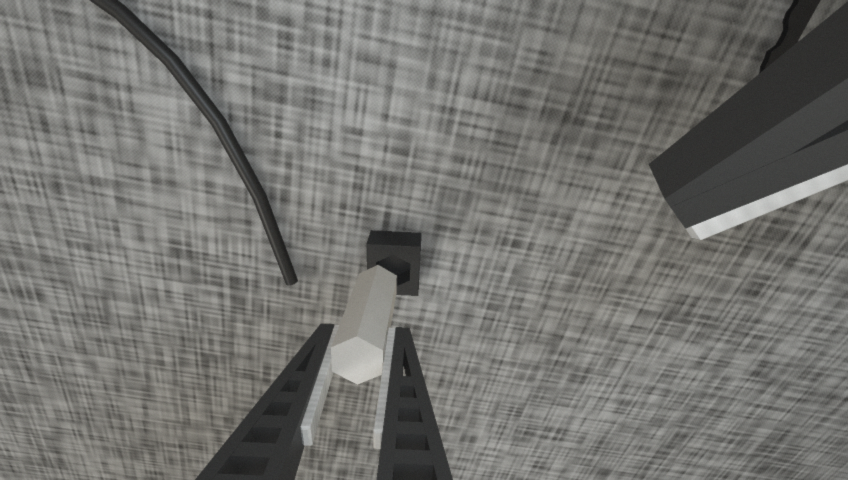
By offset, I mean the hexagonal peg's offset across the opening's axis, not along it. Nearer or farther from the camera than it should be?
nearer
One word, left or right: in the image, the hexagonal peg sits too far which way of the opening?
left
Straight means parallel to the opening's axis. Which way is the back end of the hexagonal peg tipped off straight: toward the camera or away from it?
The back end is tipped toward the camera.
